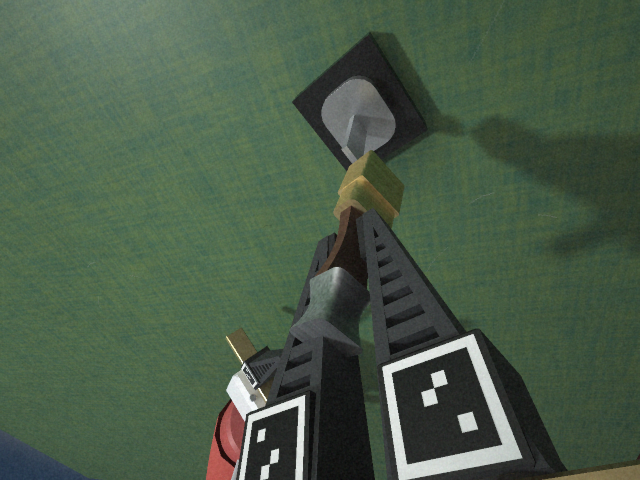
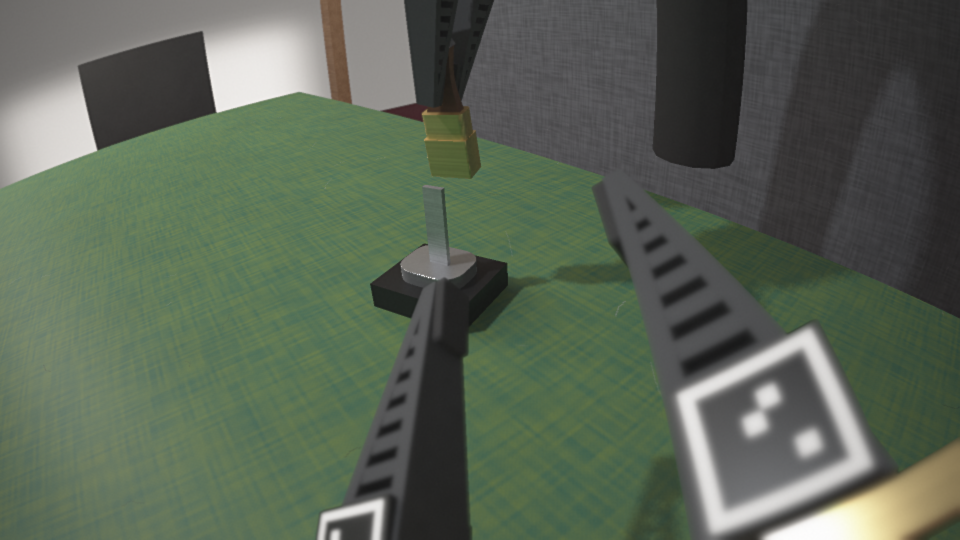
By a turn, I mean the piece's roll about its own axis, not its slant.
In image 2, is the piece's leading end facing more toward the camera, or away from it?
Away
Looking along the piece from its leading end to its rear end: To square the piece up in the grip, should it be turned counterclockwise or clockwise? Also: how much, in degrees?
Counterclockwise, 6.4°
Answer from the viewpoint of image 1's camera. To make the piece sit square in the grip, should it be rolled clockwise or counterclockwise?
Clockwise
